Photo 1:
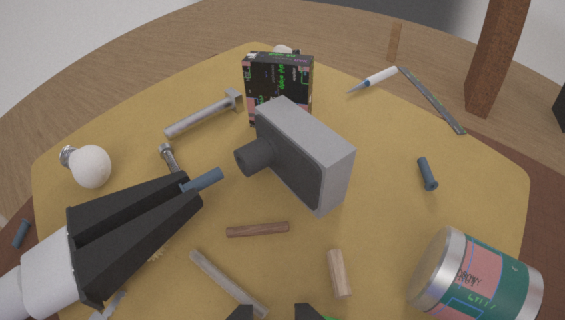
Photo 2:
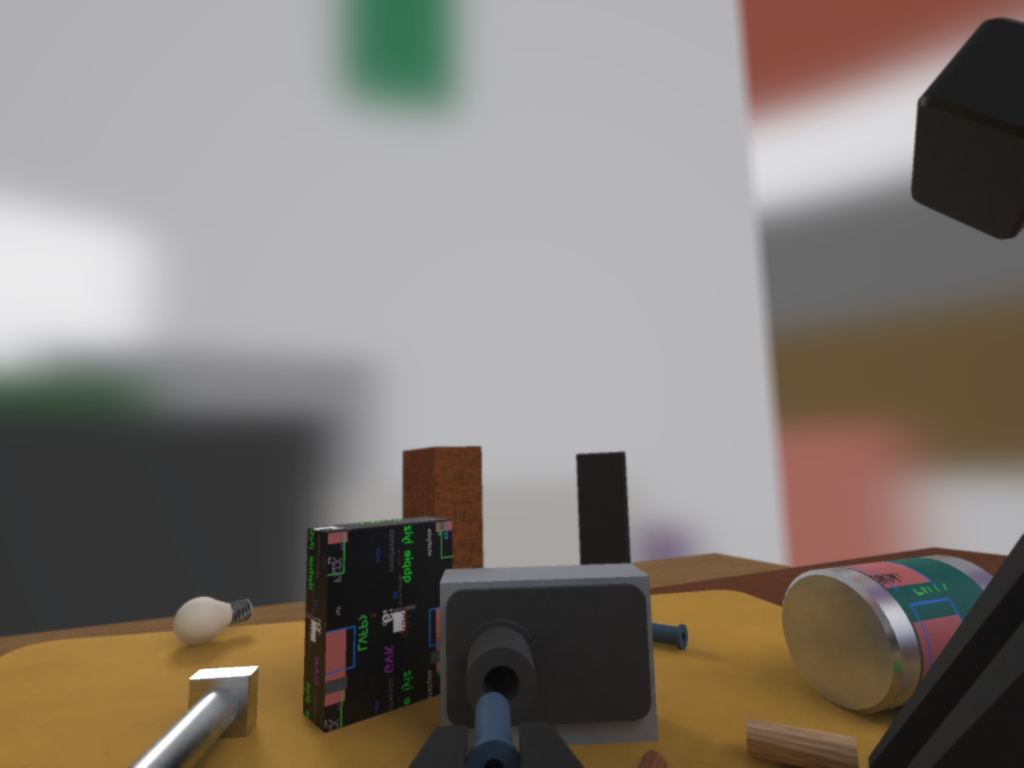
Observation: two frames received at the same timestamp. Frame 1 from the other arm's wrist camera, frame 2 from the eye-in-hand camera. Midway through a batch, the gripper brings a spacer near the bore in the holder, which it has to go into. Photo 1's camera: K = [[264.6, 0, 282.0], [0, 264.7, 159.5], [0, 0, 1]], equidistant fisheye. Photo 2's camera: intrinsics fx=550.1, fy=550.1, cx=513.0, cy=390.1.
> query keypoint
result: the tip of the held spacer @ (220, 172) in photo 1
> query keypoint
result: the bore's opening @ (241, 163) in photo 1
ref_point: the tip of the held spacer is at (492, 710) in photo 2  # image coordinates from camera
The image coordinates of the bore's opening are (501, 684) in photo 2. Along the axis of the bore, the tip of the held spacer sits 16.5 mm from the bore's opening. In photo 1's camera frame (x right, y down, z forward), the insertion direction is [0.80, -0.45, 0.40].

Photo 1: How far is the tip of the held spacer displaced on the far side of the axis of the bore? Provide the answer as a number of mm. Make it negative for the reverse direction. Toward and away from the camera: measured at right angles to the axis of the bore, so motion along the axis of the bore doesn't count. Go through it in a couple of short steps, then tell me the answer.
Photo 1: leading end at (220, 172), bore at (241, 163)
Photo 2: leading end at (492, 710), bore at (501, 684)
Let g be the gap along the axis, d the offset away from photo 1's camera, and s the offset downward in photo 1
s ≈ -1.6 mm
In photo 1 it looks 16.7 mm out along the axis: 0.97 g + 0.26 d = 16.7
In photo 2 it looks -3.0 mm across the axis (right is positive): -0.7 d + 0.71 s = -3.0
Solving: g = 16.5 mm, d = 2.7 mm
Answer: +2.7

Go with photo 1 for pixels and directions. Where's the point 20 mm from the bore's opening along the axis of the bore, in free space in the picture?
(218, 175)

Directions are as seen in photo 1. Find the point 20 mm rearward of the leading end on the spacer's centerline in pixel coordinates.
(198, 184)

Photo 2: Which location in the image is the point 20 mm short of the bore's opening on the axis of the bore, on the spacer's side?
(502, 711)

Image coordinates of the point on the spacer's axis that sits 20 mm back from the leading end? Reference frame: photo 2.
(493, 743)

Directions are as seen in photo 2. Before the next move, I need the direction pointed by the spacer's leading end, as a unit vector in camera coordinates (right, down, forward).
[-0.04, 0.13, 0.99]

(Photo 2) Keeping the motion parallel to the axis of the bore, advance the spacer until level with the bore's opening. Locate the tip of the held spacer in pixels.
(492, 688)

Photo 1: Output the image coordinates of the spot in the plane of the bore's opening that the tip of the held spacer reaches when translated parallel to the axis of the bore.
(239, 162)
